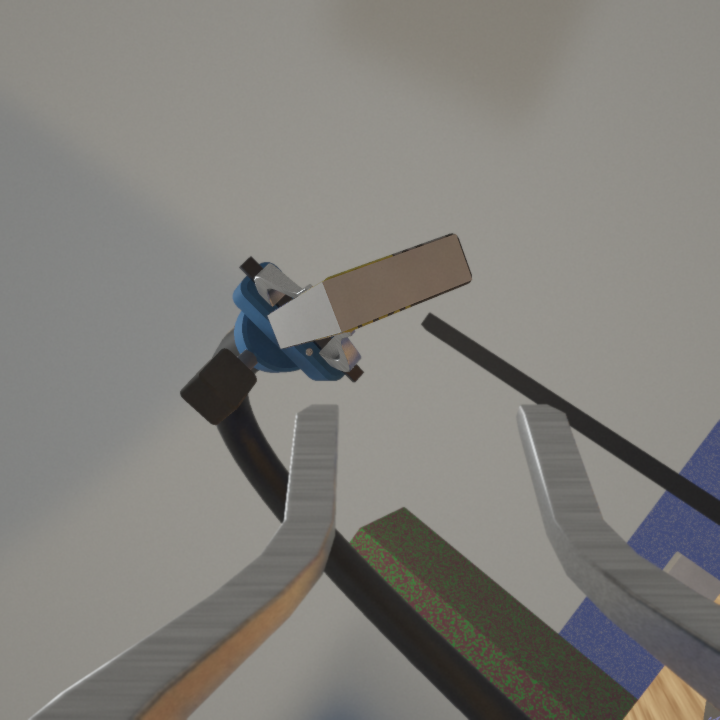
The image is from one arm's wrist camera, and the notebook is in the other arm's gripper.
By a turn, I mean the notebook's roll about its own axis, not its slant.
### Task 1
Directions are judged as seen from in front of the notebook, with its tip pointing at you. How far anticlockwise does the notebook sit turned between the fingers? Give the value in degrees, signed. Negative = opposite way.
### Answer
-24
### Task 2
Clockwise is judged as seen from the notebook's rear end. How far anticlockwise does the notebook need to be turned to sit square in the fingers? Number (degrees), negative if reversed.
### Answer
-24
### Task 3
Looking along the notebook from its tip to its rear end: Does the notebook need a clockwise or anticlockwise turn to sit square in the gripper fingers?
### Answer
anticlockwise
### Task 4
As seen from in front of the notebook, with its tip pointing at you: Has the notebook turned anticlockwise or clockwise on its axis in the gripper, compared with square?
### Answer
clockwise
